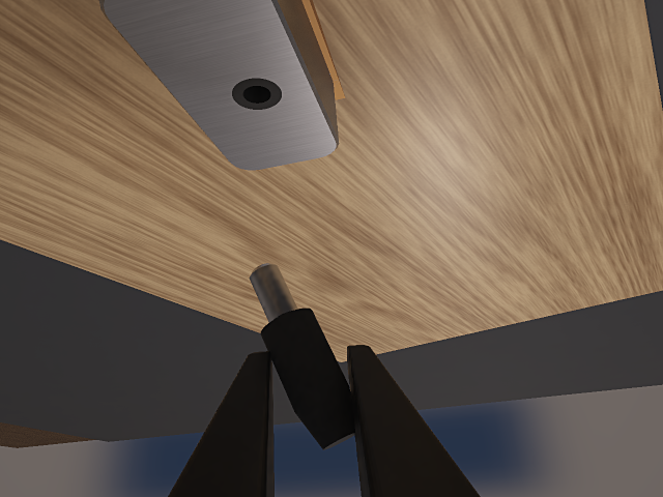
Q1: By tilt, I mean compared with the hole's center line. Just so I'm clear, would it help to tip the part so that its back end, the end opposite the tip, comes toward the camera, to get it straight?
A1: No
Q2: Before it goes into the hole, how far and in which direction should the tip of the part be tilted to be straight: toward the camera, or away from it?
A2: 6° toward the camera
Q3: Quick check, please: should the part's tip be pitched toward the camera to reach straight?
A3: Yes
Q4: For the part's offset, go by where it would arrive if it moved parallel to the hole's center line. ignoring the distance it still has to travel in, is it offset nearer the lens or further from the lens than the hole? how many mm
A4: nearer the lens, 5 mm
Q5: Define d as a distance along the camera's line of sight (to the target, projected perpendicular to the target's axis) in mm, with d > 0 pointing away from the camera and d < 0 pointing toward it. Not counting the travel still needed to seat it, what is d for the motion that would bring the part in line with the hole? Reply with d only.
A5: 5
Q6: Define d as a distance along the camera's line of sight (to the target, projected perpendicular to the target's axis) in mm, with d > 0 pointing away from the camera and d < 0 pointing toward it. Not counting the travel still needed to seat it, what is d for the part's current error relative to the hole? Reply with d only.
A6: -5
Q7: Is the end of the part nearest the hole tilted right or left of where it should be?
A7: left
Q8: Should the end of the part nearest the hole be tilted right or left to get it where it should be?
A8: right
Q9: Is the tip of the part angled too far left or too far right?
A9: Too far left
